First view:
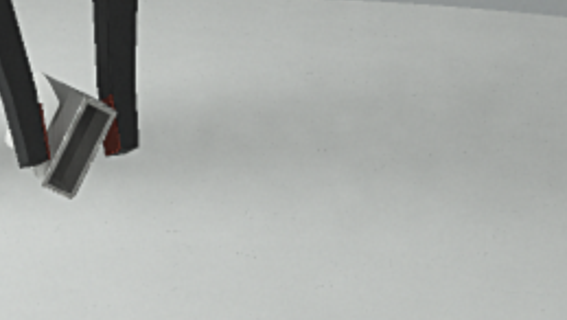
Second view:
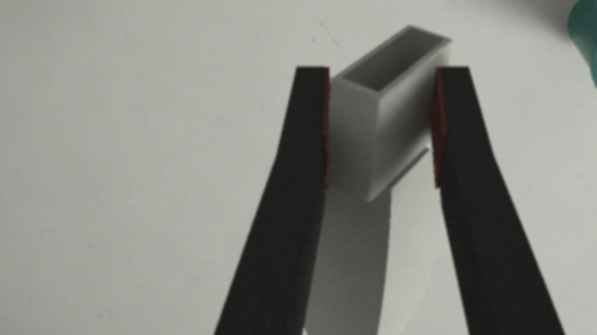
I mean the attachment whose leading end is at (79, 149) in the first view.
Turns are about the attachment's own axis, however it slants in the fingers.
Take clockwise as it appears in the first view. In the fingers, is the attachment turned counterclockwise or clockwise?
Clockwise
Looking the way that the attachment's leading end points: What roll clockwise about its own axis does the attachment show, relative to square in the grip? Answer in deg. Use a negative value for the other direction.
-32
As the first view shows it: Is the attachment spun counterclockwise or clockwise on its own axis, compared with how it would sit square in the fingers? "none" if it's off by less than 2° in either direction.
Clockwise
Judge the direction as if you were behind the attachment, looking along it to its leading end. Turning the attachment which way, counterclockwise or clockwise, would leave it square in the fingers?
Clockwise
